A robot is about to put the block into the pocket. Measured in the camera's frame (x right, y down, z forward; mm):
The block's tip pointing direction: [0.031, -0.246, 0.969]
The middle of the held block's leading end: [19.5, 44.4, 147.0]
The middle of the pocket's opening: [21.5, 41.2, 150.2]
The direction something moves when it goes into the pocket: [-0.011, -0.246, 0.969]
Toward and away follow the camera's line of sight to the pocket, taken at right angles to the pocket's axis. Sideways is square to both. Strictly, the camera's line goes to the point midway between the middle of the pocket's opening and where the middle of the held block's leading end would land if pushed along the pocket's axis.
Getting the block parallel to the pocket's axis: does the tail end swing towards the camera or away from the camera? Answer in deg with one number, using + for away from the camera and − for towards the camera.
1

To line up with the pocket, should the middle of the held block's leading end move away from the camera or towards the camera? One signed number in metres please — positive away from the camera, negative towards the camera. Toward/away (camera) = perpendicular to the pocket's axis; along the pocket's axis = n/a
-0.0017

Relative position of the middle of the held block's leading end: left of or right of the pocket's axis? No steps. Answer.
left

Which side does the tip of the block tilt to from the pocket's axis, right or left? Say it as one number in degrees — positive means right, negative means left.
2
